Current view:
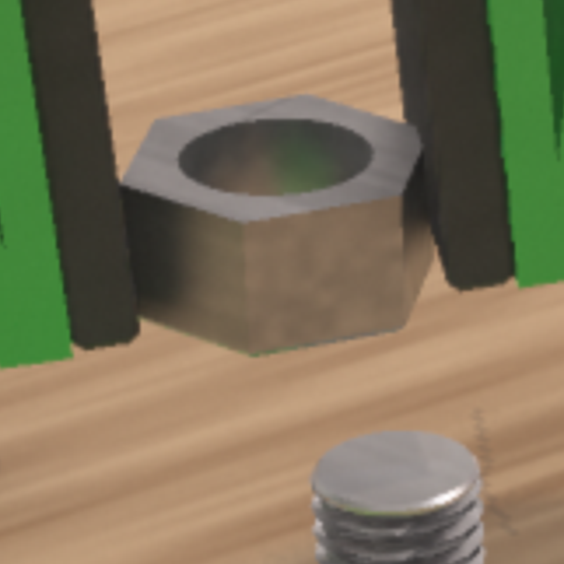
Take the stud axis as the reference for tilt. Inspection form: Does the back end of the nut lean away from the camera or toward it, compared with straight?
The back end leans 2° away from the camera.
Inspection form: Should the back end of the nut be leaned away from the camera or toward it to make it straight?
The back end should be leaned 2° toward the camera.
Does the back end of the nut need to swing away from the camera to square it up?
No
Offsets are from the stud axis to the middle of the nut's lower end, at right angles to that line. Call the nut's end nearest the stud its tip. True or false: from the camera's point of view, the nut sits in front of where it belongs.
False
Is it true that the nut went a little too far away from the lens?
Yes
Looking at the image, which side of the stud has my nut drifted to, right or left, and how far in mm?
Left, 3 mm
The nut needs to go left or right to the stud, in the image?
Right
